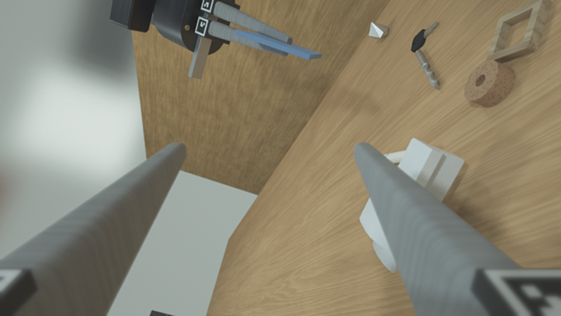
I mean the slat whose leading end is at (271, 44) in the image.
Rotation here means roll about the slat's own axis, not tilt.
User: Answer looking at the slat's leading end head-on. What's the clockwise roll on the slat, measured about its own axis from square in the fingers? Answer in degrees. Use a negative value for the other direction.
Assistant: -2
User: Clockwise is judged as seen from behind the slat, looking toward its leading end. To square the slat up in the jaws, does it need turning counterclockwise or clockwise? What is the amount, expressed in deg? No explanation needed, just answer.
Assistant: Counterclockwise, 2°
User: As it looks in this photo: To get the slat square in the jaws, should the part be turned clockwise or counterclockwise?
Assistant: Clockwise
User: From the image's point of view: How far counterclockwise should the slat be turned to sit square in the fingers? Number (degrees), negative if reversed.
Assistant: -2
